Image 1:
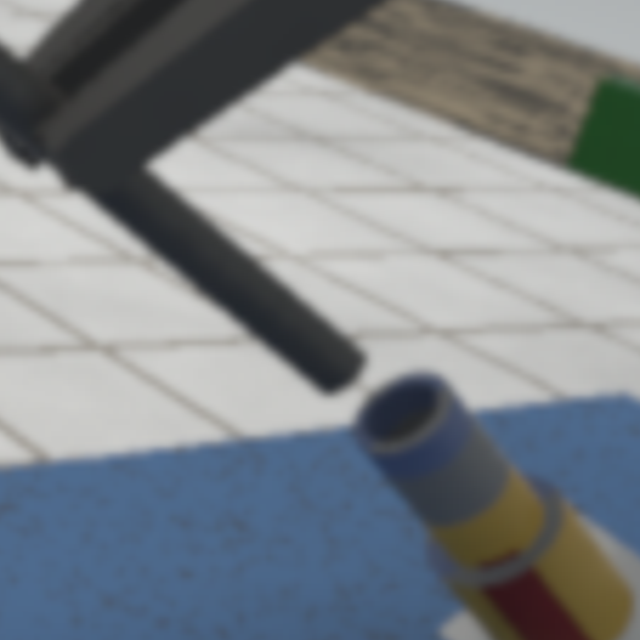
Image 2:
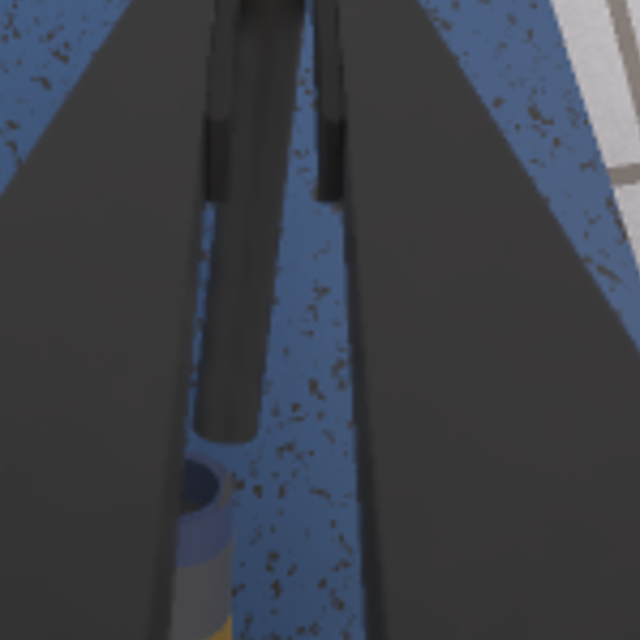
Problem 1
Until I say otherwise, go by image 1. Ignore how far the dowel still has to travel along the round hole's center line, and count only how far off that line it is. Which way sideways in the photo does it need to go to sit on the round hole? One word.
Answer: right
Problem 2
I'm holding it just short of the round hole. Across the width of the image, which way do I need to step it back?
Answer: To the right.
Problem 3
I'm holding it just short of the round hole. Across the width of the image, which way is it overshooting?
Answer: To the left.
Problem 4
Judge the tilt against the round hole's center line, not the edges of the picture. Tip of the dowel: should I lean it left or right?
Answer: Left.
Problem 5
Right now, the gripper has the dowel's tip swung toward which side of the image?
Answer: Right
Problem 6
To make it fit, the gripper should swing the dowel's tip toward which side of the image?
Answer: Left
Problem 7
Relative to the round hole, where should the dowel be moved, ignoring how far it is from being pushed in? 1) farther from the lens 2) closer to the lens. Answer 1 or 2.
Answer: 2
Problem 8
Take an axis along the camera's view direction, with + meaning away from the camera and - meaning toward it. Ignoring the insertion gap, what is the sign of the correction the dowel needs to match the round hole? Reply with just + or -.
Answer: -
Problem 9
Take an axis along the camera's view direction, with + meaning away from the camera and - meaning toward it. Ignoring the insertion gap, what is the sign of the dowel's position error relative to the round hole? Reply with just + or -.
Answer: +
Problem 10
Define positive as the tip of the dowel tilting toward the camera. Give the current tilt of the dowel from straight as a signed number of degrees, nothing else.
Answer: 3
